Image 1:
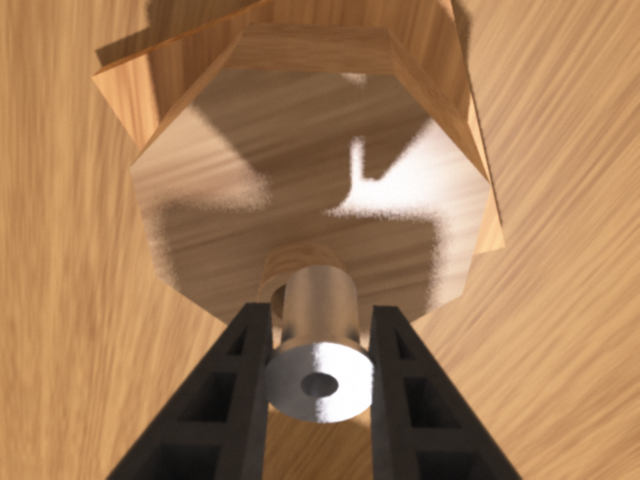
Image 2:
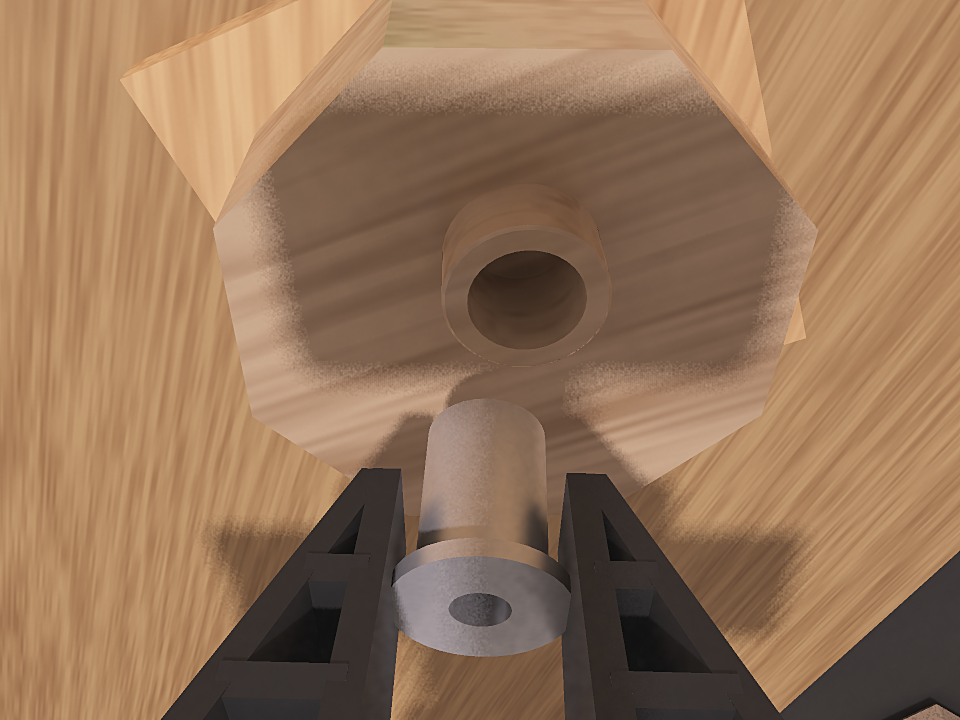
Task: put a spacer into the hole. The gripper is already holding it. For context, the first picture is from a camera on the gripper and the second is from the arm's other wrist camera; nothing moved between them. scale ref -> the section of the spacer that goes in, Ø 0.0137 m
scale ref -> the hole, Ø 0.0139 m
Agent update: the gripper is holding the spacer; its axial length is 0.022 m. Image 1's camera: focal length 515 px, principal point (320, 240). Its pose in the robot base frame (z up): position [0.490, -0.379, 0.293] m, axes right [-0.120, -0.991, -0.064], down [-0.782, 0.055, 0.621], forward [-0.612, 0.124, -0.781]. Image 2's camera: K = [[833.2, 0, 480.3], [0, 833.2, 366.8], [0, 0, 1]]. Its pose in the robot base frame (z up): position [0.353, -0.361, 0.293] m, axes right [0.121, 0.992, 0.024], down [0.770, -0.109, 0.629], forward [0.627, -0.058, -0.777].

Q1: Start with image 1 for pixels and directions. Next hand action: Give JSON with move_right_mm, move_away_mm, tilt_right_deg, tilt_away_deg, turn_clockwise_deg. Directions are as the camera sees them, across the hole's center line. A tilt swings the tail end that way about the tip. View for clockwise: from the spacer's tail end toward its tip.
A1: {"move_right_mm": -3.7, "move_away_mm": 13.4, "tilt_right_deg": -3, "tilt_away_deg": 5, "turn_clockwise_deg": 0}
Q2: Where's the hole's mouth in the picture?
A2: (301, 304)
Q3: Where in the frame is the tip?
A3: (320, 293)
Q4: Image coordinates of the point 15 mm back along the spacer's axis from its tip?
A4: (320, 350)
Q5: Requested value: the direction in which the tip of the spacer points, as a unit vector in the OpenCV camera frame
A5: [0.01, -0.56, 0.83]
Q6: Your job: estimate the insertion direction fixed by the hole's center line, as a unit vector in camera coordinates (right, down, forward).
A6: [0.06, -0.62, 0.78]
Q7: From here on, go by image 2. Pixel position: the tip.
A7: (486, 439)
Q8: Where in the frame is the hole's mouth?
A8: (527, 302)
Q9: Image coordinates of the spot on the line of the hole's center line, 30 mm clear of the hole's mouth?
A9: (549, 495)
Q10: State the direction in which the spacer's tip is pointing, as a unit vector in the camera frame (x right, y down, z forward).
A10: [0.03, -0.68, 0.73]
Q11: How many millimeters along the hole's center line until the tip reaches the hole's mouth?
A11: 9.3 mm
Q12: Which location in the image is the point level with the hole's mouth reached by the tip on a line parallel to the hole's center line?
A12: (484, 388)
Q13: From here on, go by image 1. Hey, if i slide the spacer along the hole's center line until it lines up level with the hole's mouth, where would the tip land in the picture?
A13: (323, 261)
